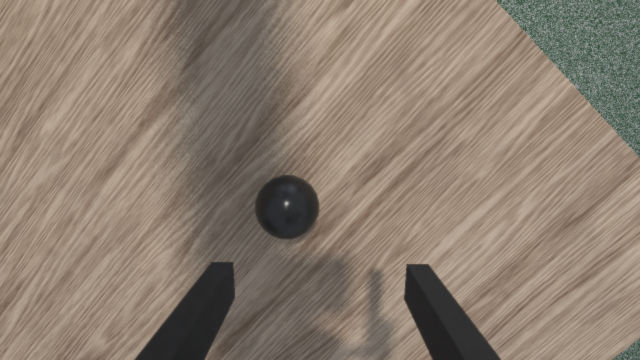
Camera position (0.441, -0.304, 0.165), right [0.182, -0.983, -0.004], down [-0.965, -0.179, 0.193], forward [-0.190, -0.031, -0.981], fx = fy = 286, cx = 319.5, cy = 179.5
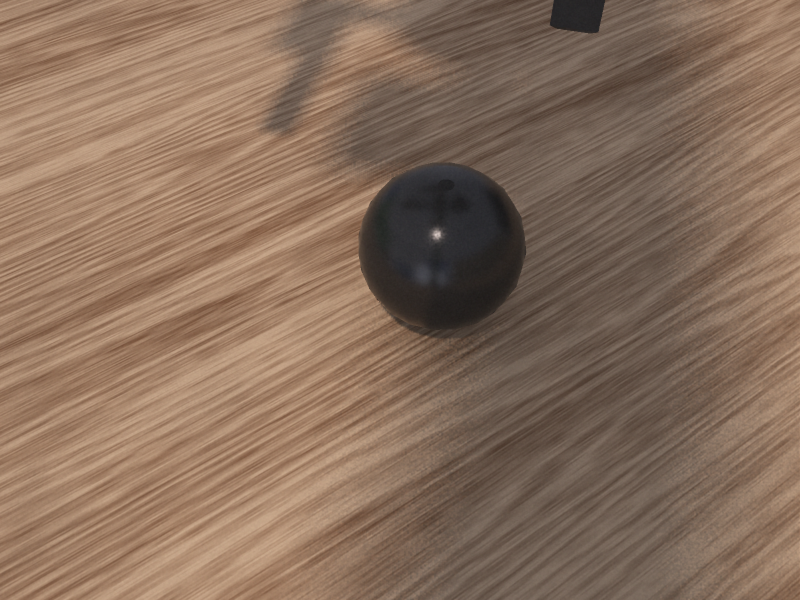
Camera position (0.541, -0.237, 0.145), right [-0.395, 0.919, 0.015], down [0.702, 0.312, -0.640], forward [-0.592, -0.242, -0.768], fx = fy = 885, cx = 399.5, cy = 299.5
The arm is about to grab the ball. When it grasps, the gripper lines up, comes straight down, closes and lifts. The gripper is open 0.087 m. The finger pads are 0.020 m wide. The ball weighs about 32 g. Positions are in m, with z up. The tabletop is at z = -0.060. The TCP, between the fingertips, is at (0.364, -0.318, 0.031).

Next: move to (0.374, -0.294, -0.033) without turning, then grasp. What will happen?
It's held firmly, and lifts cleanly.

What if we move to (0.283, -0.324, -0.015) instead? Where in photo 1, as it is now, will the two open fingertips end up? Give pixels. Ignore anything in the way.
(248, 346) and (367, 347)

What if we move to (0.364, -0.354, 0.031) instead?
(305, 290) and (473, 291)
